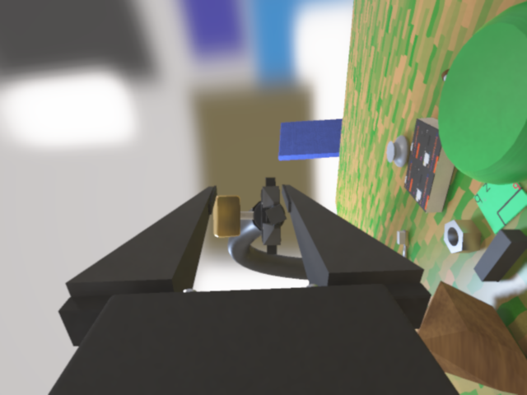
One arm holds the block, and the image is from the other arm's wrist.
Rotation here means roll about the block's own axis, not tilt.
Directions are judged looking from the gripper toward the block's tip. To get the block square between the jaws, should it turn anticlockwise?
Yes

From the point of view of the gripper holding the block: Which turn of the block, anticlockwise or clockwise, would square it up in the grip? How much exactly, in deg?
Anticlockwise, 23°

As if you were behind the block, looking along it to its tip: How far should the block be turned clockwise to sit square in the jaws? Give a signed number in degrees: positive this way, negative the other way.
-23
